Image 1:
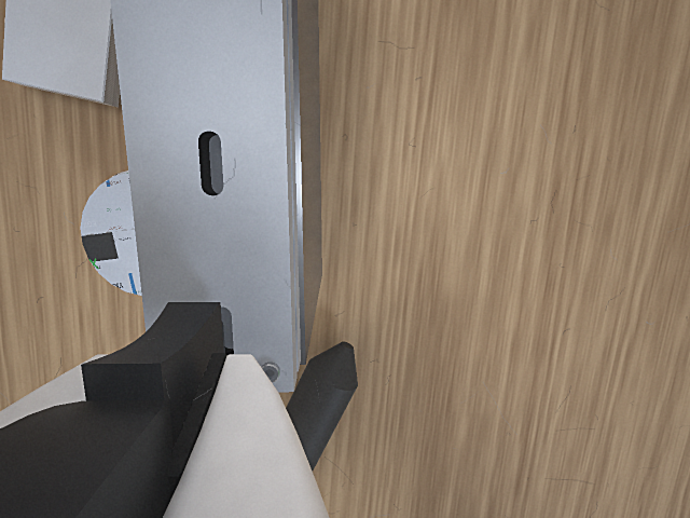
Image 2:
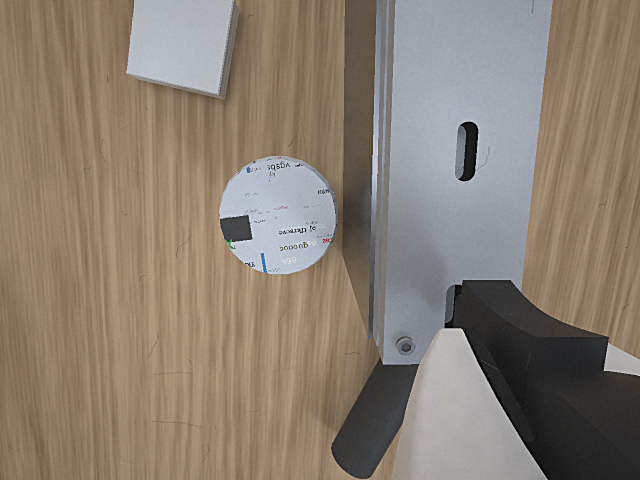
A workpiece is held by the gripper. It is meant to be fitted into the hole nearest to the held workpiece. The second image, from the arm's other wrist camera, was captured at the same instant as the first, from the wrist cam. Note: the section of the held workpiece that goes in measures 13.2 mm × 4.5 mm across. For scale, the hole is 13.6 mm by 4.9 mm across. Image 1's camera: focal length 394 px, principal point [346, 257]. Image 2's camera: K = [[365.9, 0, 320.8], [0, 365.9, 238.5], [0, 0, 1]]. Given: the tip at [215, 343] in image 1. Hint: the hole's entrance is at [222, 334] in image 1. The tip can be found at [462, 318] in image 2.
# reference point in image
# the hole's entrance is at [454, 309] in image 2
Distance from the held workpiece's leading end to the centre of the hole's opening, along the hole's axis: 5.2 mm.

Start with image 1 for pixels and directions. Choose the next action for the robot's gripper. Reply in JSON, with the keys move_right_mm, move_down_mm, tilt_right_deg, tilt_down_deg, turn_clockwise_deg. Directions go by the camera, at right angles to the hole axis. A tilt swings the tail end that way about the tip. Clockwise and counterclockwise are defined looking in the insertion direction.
{"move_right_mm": 0.1, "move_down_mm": 0.0, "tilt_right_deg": 0, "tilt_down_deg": 0, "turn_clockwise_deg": 0}
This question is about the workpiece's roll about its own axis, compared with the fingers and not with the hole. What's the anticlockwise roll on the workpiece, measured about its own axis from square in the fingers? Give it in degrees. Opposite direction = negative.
0
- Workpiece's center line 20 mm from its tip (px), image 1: [179, 390]
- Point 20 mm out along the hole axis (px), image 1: [190, 375]
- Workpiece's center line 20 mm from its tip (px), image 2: [505, 362]
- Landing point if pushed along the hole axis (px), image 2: [454, 309]
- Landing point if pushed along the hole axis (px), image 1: [221, 334]
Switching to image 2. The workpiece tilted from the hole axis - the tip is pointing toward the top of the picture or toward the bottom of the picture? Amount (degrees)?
0 degrees
